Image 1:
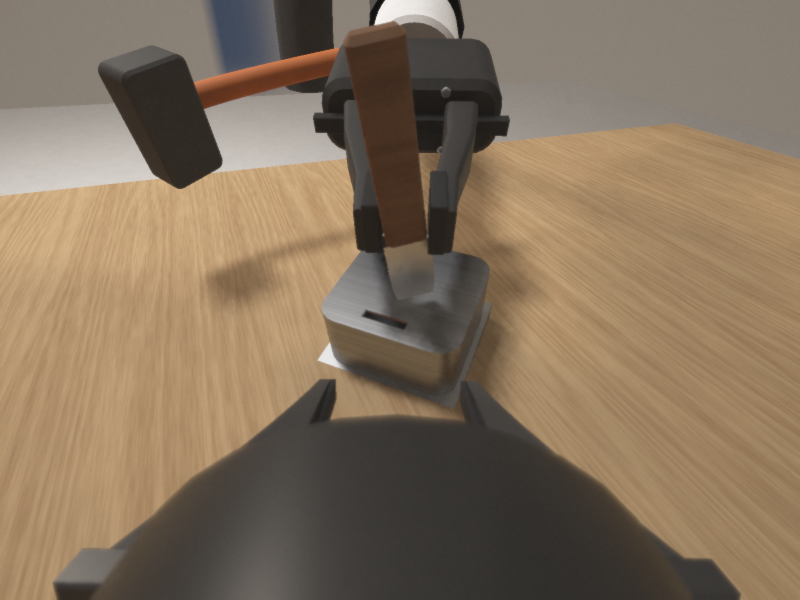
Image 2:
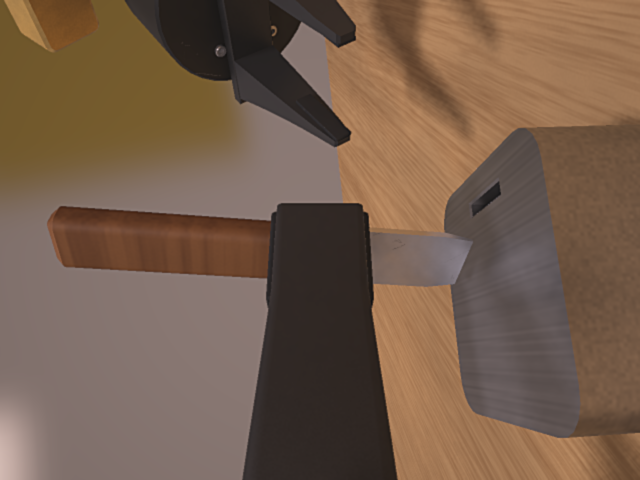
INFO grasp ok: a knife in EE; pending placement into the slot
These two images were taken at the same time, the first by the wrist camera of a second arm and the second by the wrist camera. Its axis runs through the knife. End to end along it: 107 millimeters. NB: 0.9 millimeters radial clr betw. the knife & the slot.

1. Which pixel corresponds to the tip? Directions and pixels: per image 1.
x=415, y=295
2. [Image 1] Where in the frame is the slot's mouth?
x=384, y=319
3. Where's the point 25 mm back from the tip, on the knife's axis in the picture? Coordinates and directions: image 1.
x=409, y=256
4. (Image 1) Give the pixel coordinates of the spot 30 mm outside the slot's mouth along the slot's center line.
x=380, y=270
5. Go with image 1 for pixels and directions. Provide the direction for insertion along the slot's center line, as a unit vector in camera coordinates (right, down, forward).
[0.03, 0.69, 0.72]
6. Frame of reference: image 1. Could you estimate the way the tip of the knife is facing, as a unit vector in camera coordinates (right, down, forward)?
[0.14, 0.64, 0.75]
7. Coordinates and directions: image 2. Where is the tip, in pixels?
x=463, y=262
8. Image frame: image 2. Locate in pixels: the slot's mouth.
x=483, y=199
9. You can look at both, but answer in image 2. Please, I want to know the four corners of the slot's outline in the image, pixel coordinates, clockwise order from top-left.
x=469, y=204, x=498, y=179, x=500, y=193, x=471, y=216
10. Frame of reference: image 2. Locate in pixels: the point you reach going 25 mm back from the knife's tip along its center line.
x=374, y=256
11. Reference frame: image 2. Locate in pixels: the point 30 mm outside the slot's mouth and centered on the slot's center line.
x=372, y=203
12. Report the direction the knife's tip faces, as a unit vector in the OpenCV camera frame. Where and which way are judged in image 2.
[0.99, 0.07, 0.11]
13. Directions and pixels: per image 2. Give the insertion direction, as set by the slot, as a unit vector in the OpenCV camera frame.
[1.00, -0.04, 0.06]
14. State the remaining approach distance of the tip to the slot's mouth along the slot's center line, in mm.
4 mm
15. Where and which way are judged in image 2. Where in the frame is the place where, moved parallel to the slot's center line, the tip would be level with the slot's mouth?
x=478, y=261
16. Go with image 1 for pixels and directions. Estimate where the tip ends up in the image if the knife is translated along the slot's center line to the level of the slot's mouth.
x=415, y=301
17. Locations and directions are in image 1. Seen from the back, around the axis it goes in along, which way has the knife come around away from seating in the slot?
Counterclockwise
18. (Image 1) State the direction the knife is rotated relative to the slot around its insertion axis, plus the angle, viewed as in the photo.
counterclockwise, 34°
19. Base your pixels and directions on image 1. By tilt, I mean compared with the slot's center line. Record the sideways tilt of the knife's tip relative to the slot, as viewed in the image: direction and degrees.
Right, 6°
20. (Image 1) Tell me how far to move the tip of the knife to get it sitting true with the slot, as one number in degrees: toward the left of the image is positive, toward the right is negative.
6°
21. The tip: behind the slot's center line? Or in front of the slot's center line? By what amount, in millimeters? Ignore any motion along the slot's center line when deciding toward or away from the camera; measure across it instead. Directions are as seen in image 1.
10 mm behind
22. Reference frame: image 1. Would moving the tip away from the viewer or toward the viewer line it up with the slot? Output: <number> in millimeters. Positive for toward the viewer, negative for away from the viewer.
10
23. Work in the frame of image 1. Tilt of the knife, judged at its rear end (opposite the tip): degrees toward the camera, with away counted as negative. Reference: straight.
3°
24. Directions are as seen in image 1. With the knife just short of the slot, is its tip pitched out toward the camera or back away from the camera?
Back away from the camera
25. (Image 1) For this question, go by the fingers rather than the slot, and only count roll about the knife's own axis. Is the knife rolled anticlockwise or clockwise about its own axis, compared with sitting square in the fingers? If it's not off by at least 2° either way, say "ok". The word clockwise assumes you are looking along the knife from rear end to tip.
Anticlockwise
